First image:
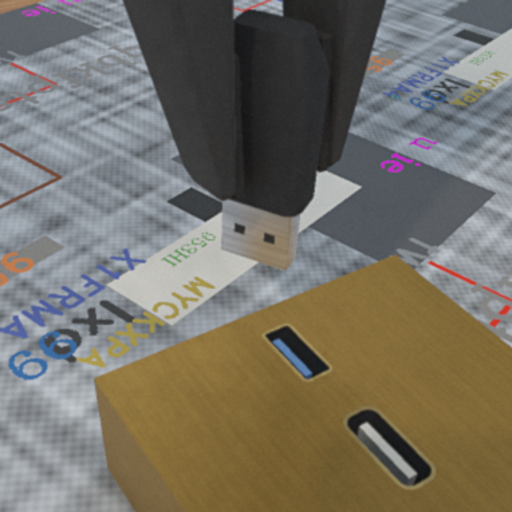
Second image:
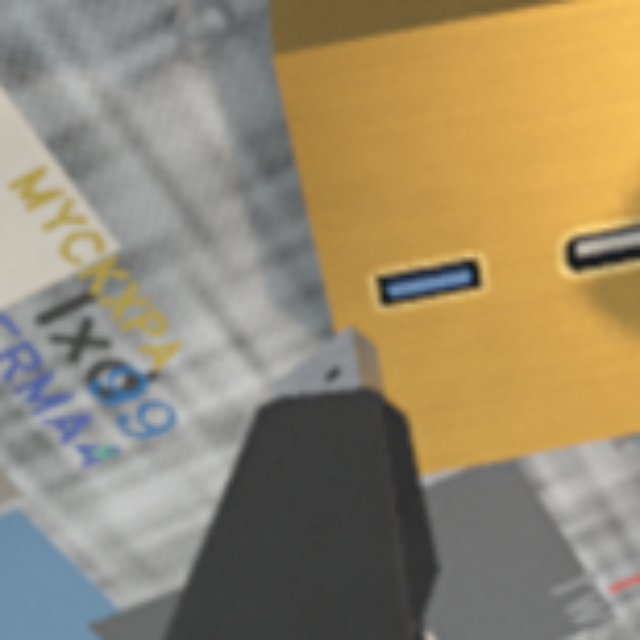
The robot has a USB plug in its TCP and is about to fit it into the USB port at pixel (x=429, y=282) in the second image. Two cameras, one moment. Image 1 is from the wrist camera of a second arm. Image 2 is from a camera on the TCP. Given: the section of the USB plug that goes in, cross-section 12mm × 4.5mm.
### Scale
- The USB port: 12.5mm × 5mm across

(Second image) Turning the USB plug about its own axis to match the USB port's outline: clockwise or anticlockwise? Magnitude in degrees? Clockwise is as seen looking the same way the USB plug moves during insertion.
31.4° clockwise
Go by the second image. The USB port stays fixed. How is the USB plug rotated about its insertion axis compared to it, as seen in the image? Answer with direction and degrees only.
counterclockwise 31.4 degrees
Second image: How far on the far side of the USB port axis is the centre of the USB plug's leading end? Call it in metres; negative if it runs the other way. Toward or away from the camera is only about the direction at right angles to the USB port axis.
0.000
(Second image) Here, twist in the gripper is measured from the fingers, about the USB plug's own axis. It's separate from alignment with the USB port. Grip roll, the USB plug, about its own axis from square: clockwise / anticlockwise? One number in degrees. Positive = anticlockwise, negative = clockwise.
31.4
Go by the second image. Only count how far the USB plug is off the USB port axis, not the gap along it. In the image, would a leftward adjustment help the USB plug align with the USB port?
No
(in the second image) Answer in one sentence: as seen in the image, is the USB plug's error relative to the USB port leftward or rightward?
Its error is leftward.
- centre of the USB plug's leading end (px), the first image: (258,253)
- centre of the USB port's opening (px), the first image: (296,351)
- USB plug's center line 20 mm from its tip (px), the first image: (265,149)
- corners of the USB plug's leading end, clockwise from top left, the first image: (232,236), (296,257), (285,272), (220,250)
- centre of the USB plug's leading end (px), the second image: (324,365)
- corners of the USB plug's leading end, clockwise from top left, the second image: (270,384), (351,323), (378,345), (298,405)
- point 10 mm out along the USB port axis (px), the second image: (440,335)
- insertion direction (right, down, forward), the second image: [-0.14, -0.57, 0.81]
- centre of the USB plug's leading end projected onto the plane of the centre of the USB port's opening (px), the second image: (317,300)
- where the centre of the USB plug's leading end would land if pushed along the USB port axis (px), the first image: (255,306)
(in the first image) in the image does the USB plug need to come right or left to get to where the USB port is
right
